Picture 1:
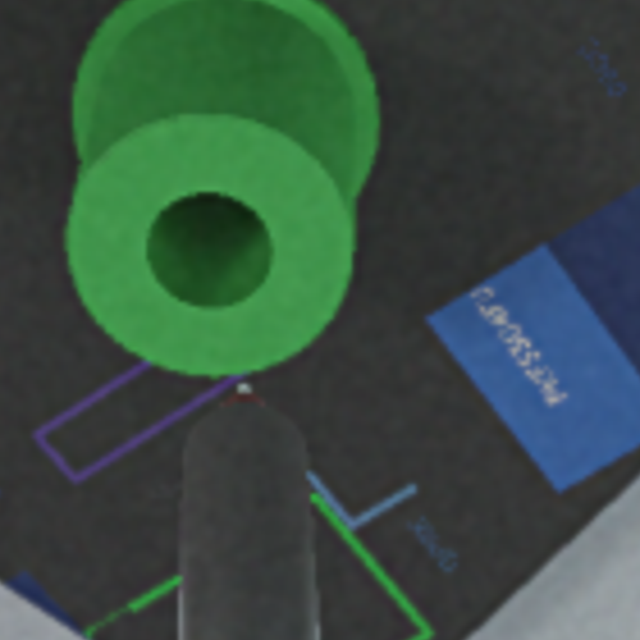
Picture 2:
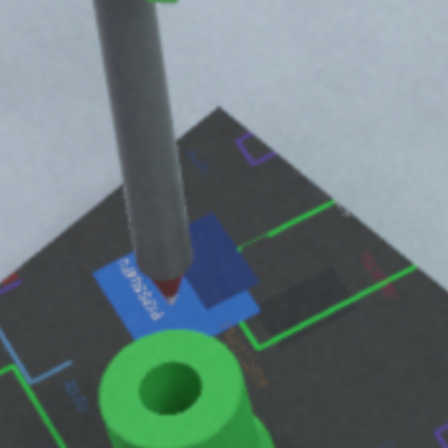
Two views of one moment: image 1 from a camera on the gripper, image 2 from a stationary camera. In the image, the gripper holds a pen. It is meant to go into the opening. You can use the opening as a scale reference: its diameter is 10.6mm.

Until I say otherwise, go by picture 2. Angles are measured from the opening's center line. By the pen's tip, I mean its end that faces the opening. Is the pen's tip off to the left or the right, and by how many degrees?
The left, 5°
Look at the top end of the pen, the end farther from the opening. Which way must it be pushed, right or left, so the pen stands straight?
Left
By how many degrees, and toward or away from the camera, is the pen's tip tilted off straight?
3 degrees, toward the camera.
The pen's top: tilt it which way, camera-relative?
Toward the camera.
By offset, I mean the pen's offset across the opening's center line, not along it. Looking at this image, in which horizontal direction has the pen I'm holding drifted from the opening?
To the right.
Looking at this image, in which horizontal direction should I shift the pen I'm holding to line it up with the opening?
To the left.
